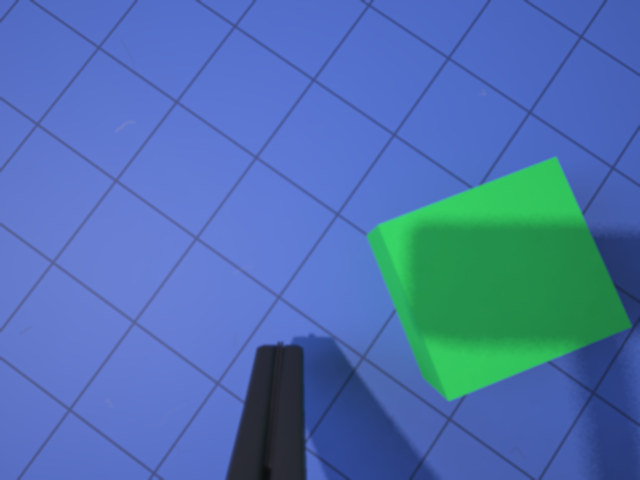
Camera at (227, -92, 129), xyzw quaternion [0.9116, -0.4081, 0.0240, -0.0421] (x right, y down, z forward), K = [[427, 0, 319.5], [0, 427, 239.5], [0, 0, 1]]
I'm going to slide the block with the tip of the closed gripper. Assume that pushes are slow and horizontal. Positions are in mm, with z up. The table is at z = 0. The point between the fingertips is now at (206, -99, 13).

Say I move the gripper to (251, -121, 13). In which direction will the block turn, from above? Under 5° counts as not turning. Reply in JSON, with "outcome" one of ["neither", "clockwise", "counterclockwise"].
{"outcome": "neither"}
